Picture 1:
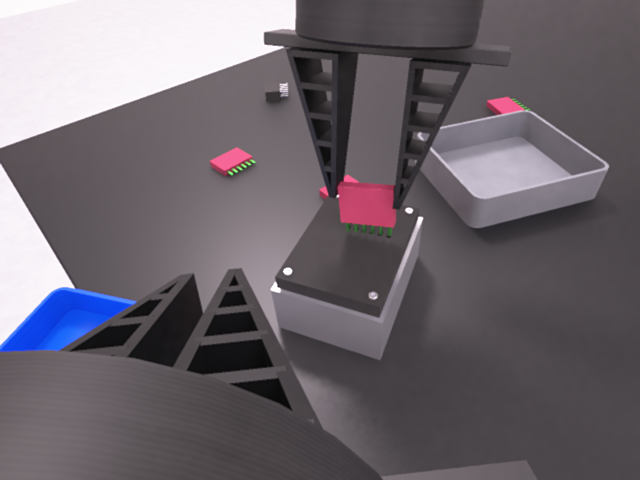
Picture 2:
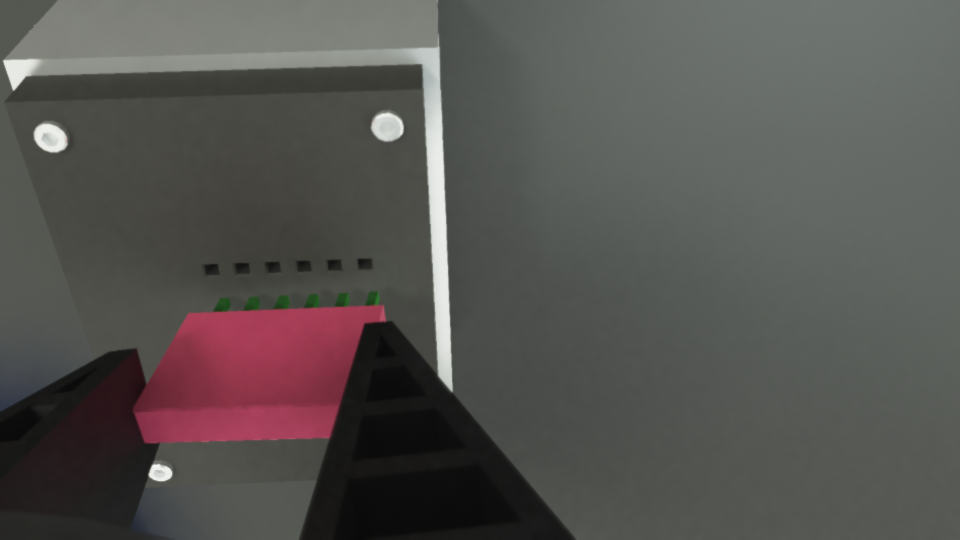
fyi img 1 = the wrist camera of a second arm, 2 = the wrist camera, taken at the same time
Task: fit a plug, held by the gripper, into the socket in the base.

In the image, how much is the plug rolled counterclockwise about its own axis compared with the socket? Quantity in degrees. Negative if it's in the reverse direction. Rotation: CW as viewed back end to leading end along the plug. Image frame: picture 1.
4

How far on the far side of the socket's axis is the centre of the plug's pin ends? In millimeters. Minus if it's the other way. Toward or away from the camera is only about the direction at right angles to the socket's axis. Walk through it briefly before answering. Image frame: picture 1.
Picture 1: leading end at (368, 232), socket at (368, 231)
Picture 2: leading end at (299, 298), socket at (288, 267)
Let g be the gap along the axis, d the offset away from picture 1's camera, and s the offset to the right in picture 1
s ≈ 0.2 mm
In picture 1 it looks -0.9 mm out along the axis: 0.74 g + 0.67 d = -0.9
In picture 2 it looks 4.7 mm out along the axis: 0.6 g - 0.66 d - 0.45 s = 4.7
Solving: g = 2.9 mm, d = -4.6 mm
Final answer: -4.6

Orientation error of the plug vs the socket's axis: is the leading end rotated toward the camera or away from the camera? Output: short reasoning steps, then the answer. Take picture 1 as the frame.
Leading end at (368, 232)
30 mm back along its center line: (366, 188)
If it were straight, that would be at (369, 192)
The difference has a component of 4.0 px away from the camera
At about 1.09 px/mm, that's 4.0 / 1.09 = 3.7 mm
Its back end leans asin(3.7 / 30) = 7° that way, so its leading end points toward the camera
Final answer: toward

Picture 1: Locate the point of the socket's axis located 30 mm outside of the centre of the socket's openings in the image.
(369, 191)

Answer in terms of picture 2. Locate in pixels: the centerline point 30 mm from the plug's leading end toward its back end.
(251, 415)

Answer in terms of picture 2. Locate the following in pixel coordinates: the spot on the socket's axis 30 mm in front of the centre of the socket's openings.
(262, 394)

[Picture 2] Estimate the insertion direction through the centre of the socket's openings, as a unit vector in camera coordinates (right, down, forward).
[-0.05, -0.59, 0.80]

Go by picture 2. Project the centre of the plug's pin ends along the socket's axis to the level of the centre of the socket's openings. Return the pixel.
(301, 287)

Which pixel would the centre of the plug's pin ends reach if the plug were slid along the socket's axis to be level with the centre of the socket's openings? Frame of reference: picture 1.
(368, 236)
